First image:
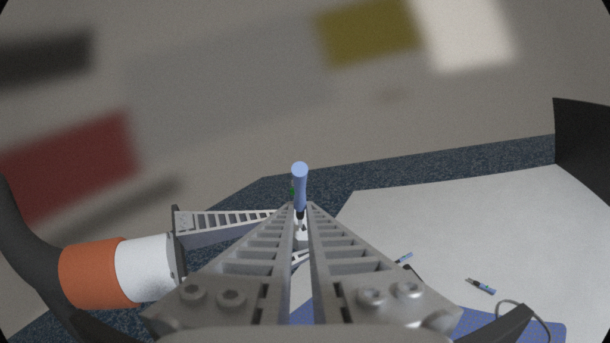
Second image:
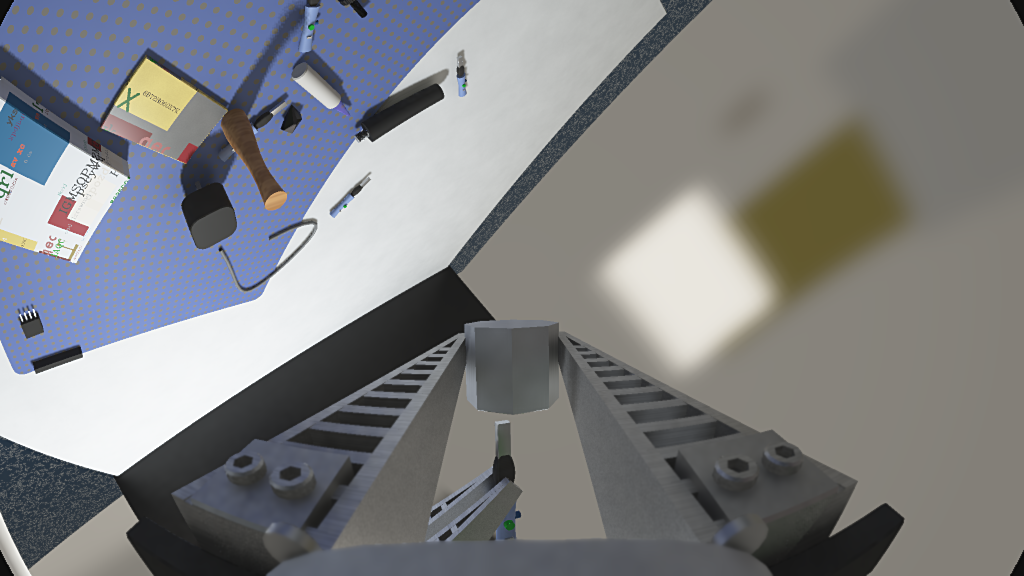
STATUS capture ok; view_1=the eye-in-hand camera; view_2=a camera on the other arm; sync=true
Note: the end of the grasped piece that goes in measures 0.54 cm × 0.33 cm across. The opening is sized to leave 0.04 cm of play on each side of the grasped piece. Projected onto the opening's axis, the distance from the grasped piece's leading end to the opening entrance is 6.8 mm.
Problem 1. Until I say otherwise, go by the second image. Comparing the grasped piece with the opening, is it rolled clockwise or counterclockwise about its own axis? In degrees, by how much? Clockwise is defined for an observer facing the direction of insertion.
Hard to tell from this view: somewhere between 44° clockwise and 11° clockwise. I'd look again from closer, or from another side.
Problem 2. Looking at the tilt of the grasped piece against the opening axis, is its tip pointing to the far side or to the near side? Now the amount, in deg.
0°
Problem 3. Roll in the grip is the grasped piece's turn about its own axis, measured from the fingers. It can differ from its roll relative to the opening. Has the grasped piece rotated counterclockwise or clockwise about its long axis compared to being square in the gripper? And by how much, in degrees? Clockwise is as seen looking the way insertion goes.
Hard to tell from this view: somewhere between 13° clockwise and 21° counterclockwise. I'd look again from closer, or from another side.
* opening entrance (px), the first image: [303, 227]
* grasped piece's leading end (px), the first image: [300, 225]
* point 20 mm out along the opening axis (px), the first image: [303, 216]
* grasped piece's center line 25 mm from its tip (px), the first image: [300, 209]
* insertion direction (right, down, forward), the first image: [-0.01, 0.65, 0.76]
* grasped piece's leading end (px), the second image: [502, 422]
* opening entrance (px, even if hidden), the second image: [502, 403]
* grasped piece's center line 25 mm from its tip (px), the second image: [504, 477]
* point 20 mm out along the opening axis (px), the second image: [503, 449]
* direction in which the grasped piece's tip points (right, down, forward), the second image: [-0.02, -1.00, 0.01]
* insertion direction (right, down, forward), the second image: [-0.02, -1.00, 0.01]
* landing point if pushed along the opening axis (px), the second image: [502, 405]
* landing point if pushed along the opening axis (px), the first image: [300, 228]
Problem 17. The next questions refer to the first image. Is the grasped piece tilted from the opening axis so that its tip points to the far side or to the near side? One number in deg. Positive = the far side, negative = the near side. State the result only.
0
